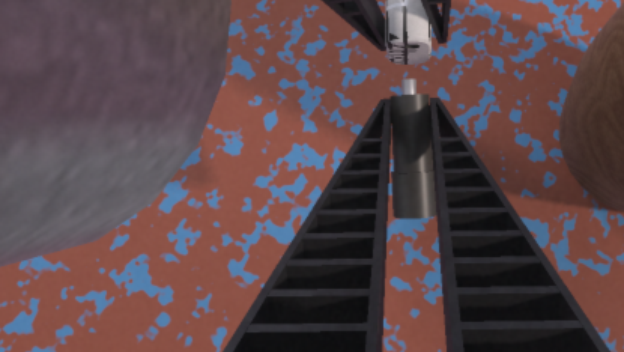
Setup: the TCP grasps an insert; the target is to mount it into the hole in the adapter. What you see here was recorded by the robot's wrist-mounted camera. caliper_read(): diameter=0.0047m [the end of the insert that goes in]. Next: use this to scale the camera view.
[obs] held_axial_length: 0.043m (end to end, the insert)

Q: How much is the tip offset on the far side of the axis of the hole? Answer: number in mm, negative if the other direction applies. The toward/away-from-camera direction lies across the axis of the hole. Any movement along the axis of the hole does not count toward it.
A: -3.2
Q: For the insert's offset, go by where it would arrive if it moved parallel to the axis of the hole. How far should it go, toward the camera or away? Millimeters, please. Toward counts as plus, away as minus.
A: -3.2 mm
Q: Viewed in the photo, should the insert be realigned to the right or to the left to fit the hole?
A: Right
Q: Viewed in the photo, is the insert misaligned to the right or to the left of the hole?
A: Left
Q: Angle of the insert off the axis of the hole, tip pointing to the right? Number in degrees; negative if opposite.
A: -1
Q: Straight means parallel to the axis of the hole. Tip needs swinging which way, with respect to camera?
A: Away from the camera.
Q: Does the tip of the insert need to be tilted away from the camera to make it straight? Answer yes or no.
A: yes
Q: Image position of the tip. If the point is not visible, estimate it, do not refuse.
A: [408, 79]
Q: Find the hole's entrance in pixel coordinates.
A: [412, 46]
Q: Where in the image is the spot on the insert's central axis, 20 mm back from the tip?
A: [411, 142]
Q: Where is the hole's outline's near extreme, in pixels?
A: [412, 44]
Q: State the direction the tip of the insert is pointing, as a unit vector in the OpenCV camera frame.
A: [-0.05, -0.99, 0.10]
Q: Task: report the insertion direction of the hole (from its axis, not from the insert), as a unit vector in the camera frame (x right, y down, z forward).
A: [-0.02, -0.95, 0.31]
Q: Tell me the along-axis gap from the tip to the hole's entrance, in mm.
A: 12.0
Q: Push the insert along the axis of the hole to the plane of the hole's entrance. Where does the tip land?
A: [407, 43]
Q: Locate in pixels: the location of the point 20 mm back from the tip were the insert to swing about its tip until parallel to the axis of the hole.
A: [410, 141]
